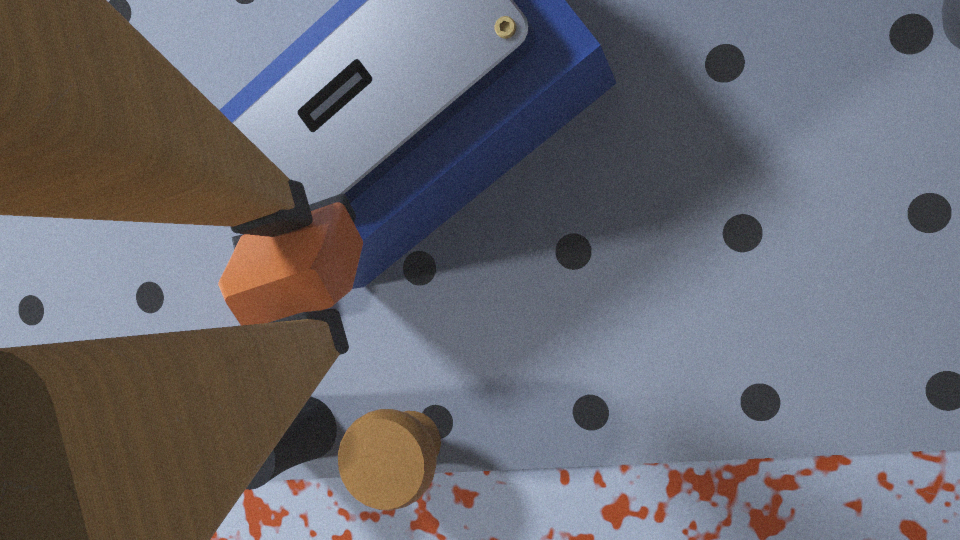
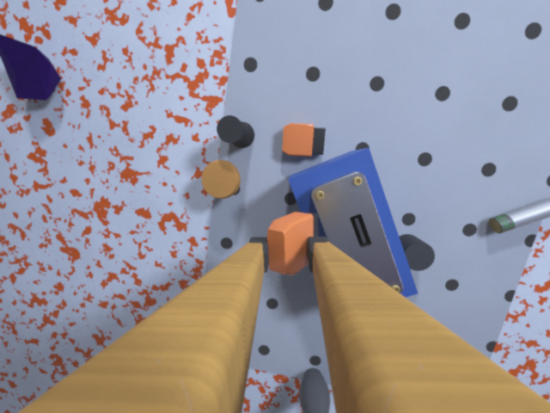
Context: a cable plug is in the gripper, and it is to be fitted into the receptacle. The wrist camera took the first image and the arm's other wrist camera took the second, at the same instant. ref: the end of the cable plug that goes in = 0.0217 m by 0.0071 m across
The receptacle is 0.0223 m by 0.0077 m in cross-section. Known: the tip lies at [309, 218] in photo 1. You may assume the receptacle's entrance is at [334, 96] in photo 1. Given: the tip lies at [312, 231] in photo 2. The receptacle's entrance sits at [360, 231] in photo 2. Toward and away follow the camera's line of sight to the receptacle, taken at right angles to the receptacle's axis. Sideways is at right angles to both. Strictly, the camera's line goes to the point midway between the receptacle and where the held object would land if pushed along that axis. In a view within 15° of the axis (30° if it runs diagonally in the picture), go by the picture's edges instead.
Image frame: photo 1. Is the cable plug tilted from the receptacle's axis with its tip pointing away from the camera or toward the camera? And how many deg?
away, 20 degrees
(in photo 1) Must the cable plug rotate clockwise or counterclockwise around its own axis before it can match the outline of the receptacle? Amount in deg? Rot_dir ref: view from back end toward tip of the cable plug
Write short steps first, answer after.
Across its tip, its midline runs from [269, 233] to [351, 204]
Matched to the receptacle, that would run from [279, 244] to [341, 192]
So it's rolled about 20° clockwise
Final answer: counterclockwise, 20 degrees
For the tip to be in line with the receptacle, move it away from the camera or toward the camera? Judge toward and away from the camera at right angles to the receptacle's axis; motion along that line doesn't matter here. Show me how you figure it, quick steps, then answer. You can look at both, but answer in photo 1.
Photo 1: tip at [309, 218], receptacle at [334, 96]
Photo 2: tip at [312, 231], receptacle at [360, 231]
Let g be the gap along the axis, d the offset away from photo 1's camera, and s the offset downward in photo 1
s ≈ 31.2 mm
In photo 1 it looks -4.6 mm out along the axis: 0.43 g + 0.89 d - 0.15 s = -4.6
In photo 2 it looks -16.7 mm out along the axis: 0.35 g - 0.28 d - 0.89 s = -16.7
Solving: g = 22.9 mm, d = -11.0 mm
Final answer: away
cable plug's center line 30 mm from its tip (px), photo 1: [284, 289]
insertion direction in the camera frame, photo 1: [0.24, -0.04, 0.97]
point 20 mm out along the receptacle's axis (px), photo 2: [369, 240]
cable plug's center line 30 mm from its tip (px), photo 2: [282, 248]
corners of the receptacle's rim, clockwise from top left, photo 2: [349, 217], [360, 213], [372, 244], [360, 248]
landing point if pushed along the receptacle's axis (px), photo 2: [310, 221]
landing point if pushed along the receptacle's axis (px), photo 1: [347, 220]
